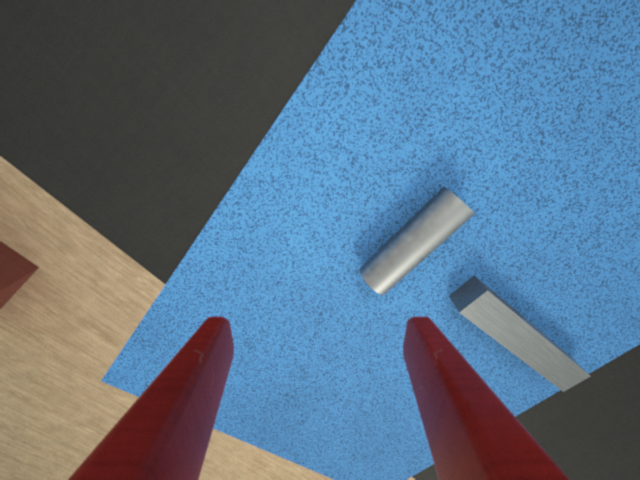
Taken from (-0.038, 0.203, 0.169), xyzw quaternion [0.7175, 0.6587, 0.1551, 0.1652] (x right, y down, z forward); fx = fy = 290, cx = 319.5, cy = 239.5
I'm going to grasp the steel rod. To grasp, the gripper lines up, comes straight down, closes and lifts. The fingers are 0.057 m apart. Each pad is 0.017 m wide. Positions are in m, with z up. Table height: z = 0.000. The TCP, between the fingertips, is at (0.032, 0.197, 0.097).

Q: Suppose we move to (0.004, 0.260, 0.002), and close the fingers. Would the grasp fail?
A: Yes.

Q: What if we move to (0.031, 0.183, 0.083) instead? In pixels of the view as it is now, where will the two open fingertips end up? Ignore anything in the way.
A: (206, 306) and (358, 306)

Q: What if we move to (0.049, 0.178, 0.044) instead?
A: (231, 286) and (340, 286)
